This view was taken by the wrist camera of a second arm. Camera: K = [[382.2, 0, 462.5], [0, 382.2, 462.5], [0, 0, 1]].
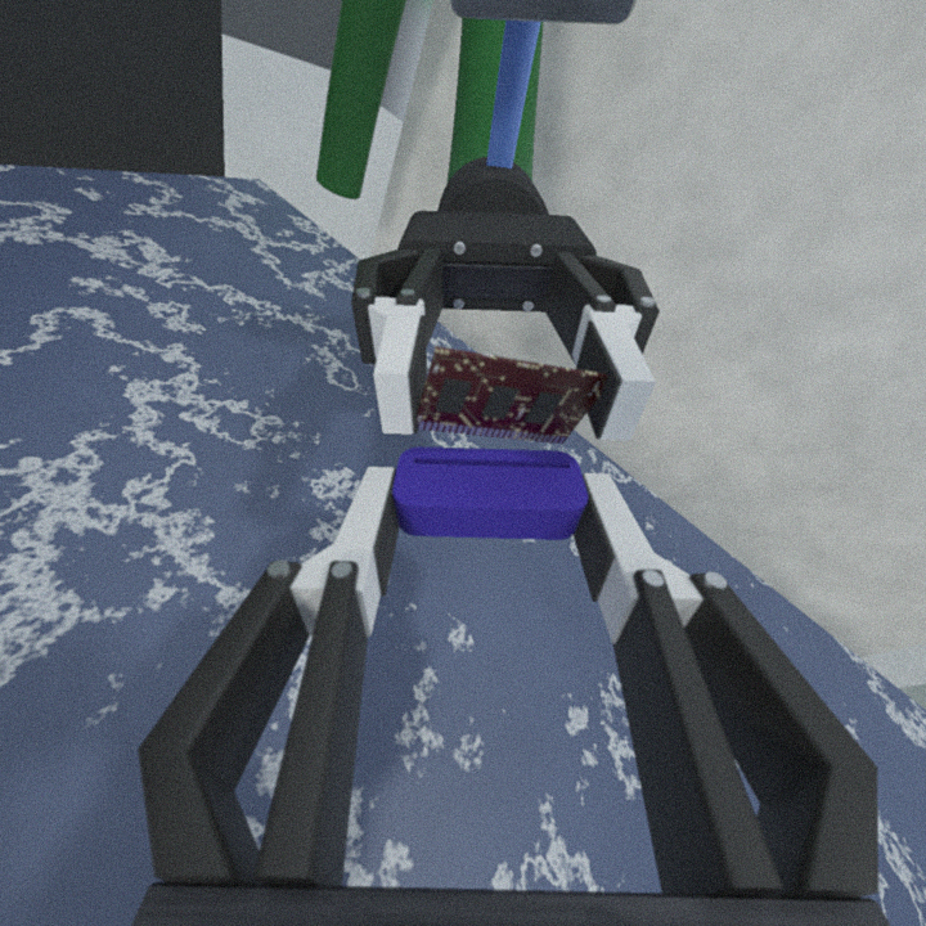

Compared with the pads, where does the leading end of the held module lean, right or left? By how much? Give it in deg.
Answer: Left, 15°
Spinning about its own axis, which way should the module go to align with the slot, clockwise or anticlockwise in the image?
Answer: It should go clockwise.
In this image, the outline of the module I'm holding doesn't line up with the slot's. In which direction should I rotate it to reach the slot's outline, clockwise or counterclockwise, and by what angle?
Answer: Clockwise, 9°.
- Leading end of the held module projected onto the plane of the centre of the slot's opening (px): (489, 456)
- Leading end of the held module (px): (492, 435)
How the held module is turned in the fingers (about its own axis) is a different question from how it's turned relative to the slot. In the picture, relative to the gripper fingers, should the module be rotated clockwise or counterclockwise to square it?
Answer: It should be rotated clockwise.
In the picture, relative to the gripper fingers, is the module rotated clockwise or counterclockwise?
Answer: It's rotated counterclockwise.
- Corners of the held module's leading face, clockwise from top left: (415, 425), (559, 440), (560, 444), (415, 429)
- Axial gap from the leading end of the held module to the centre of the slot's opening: 9.7 mm
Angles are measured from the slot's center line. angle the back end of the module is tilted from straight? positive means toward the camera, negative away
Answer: +6°
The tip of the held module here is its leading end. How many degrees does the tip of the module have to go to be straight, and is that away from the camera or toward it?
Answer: 6°, toward the camera
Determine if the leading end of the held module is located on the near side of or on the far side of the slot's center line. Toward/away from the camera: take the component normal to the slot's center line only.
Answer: Far side
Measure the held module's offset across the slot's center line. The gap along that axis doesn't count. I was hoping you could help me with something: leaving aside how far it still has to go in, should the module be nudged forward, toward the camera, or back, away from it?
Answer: forward
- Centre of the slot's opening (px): (491, 463)
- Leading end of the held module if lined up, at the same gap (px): (493, 441)
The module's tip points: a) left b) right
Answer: a
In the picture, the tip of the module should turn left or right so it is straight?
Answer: right
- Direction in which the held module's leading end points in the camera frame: [-0.28, 0.58, 0.77]
